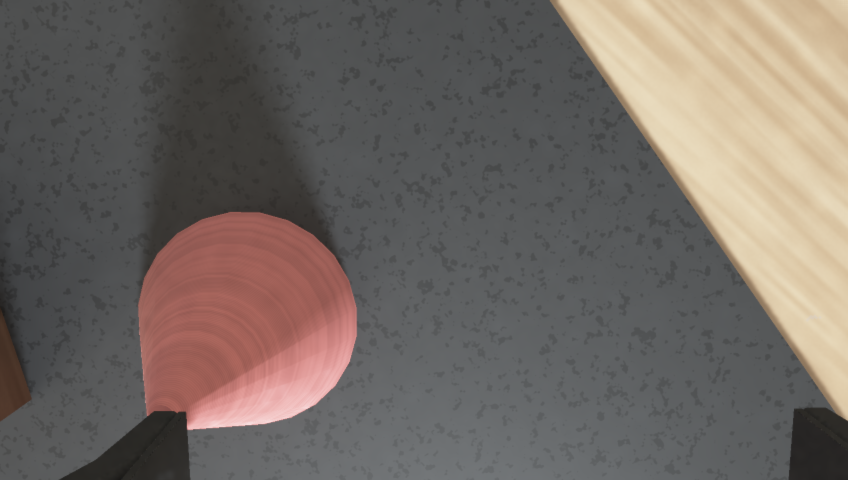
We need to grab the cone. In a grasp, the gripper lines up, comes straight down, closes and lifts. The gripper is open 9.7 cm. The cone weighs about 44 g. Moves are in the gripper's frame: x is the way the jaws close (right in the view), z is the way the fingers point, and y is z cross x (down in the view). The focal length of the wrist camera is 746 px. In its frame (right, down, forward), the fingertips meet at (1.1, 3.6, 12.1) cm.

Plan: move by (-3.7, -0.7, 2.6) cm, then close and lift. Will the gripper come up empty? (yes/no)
no
